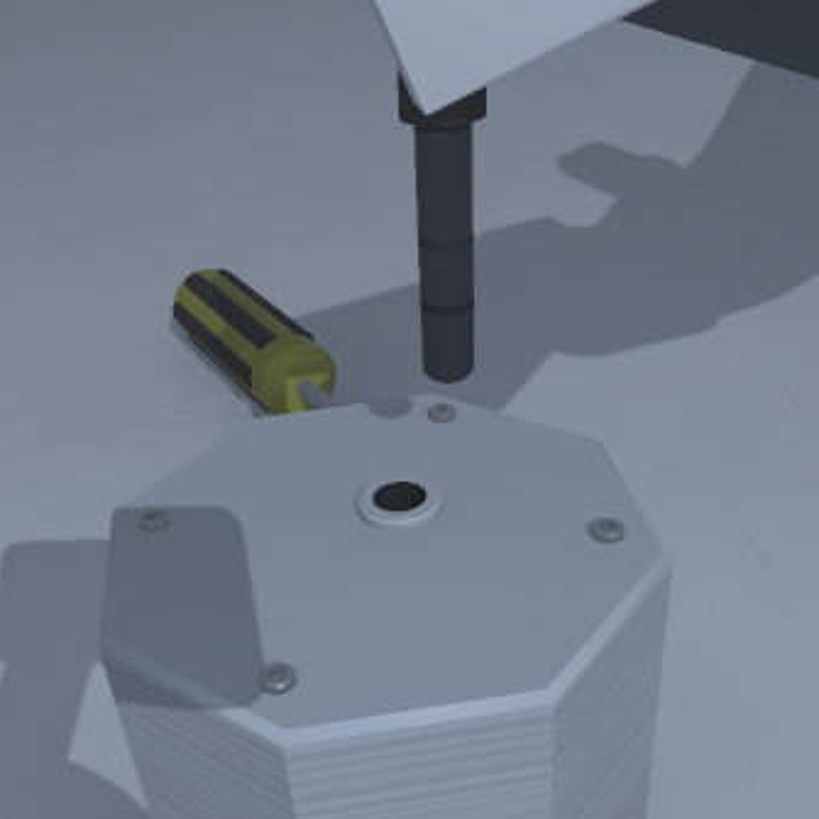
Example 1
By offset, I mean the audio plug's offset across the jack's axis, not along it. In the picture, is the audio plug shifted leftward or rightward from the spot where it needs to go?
It's shifted rightward.
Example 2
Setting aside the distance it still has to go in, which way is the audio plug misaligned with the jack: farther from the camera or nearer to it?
Farther
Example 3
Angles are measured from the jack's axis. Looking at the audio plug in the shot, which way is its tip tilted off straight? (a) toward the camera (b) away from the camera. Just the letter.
a
